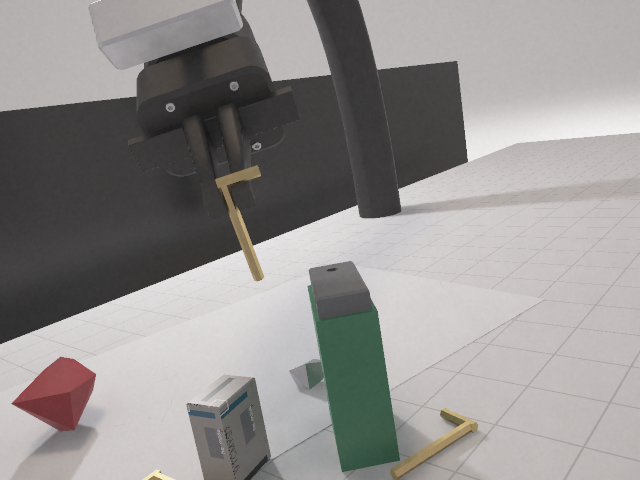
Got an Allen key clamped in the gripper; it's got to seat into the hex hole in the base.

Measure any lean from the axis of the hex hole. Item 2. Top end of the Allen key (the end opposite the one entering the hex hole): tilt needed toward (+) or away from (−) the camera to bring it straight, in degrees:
-4°
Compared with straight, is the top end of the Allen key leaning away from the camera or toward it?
Toward
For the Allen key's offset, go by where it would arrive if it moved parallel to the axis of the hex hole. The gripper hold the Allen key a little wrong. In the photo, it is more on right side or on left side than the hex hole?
Left side
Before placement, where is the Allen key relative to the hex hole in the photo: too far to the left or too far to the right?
It's too far to the left.
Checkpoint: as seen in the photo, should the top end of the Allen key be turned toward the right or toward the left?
right
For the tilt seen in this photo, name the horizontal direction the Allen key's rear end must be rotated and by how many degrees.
Right, 9°
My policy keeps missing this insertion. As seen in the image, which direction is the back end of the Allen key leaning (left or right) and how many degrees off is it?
Left, 9 degrees
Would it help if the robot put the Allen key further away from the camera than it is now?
Yes
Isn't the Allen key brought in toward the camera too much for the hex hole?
Yes
